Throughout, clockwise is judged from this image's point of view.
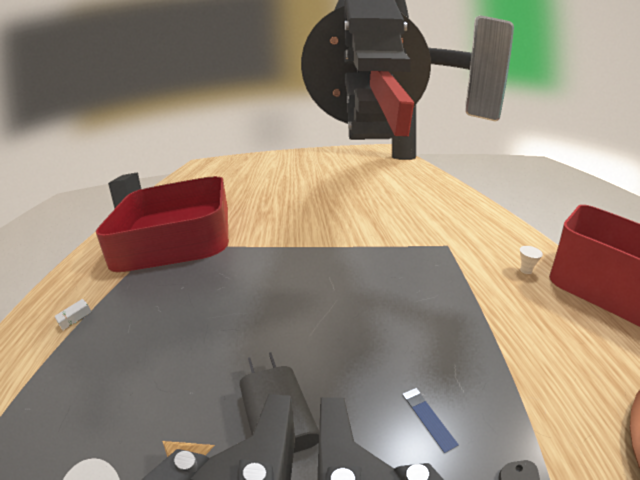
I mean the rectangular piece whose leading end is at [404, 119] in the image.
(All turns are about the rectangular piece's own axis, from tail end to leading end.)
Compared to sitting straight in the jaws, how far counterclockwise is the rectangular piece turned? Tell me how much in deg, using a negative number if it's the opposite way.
-4
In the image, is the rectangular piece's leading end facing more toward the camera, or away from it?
Toward
